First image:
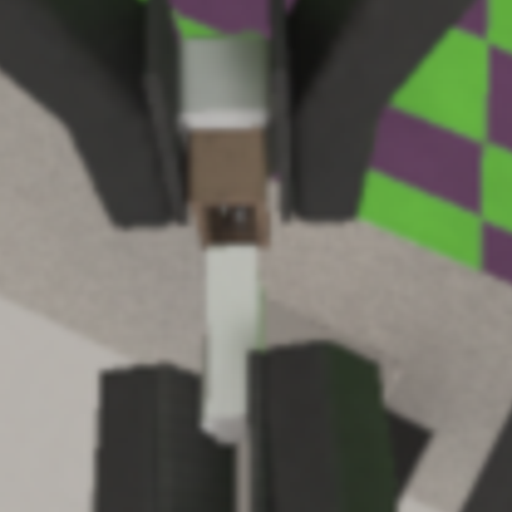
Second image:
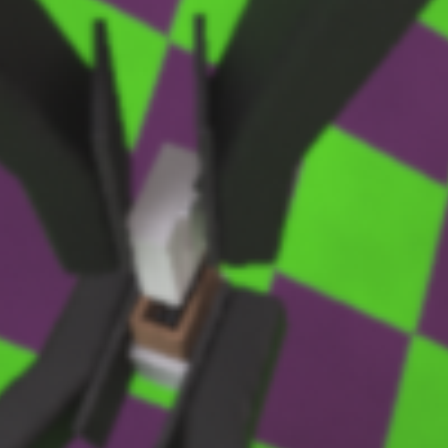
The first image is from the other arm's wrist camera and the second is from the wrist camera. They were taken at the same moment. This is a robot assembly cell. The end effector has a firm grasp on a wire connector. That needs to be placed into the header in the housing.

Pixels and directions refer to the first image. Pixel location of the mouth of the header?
[232, 226]
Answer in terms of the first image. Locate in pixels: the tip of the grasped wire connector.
[235, 264]
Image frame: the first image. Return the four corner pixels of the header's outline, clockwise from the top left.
[202, 205], [255, 203], [260, 245], [211, 247]
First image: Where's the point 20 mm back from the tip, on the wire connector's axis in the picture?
[238, 406]
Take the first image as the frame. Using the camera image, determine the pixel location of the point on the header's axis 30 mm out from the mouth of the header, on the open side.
[237, 442]
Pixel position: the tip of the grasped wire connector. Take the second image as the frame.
[178, 263]
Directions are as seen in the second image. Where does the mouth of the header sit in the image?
[175, 287]
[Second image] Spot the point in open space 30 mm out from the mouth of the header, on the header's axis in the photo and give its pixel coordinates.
[157, 199]
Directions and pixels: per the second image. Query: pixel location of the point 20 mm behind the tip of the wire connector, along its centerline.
[166, 203]
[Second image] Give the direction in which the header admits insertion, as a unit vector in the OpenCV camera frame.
[0.02, 0.34, 0.94]
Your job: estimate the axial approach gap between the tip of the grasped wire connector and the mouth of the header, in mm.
4.6 mm
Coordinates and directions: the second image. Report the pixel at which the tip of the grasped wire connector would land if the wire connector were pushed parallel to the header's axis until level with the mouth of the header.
[180, 275]
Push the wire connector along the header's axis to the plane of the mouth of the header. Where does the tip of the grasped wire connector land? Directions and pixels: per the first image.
[234, 233]
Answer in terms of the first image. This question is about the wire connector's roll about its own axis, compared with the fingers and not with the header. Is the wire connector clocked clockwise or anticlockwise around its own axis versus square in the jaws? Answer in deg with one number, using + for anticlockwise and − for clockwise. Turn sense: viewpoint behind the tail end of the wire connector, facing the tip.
-24.1
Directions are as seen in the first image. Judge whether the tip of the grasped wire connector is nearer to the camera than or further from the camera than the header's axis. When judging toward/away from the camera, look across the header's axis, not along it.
Further
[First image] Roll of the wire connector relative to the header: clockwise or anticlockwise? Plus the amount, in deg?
Anticlockwise, 0.6°
